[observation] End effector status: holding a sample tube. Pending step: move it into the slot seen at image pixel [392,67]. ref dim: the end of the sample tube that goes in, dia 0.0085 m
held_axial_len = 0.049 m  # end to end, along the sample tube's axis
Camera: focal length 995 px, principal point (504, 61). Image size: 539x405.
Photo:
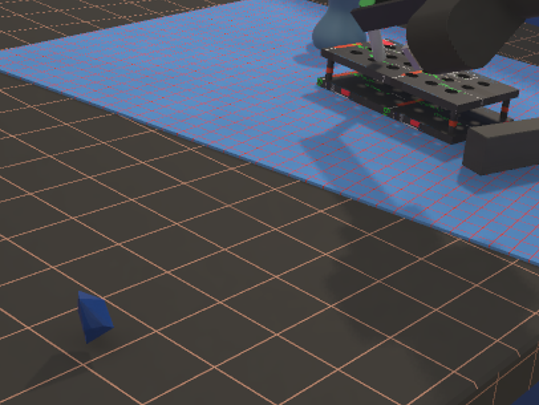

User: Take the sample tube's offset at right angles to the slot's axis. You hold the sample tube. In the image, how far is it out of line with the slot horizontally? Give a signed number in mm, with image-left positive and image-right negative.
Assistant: +9.5 mm

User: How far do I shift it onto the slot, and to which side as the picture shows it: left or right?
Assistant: 9.5 mm to the right

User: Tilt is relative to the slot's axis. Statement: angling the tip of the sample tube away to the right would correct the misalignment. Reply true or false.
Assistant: false

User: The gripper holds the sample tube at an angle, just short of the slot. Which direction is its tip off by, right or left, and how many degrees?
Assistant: Right, 16 degrees

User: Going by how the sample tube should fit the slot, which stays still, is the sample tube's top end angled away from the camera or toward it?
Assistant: The top end is angled 25 degrees toward the camera.

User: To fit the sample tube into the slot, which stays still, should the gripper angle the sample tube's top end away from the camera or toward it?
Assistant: Angle the top end 25 degrees away from the camera.

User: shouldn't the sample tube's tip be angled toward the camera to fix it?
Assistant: yes
